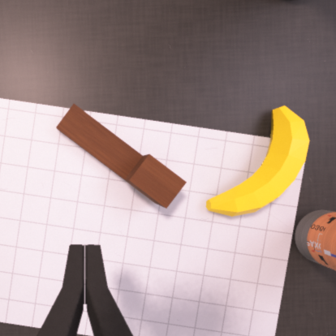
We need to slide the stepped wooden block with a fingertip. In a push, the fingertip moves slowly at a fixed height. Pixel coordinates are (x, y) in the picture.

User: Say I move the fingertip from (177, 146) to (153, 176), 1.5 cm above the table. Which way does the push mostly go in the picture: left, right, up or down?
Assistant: down

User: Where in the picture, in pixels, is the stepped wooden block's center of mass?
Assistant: (131, 165)

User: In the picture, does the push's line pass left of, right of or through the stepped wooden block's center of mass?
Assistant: Right of it

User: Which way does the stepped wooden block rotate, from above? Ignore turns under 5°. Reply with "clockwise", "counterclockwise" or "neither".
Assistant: clockwise
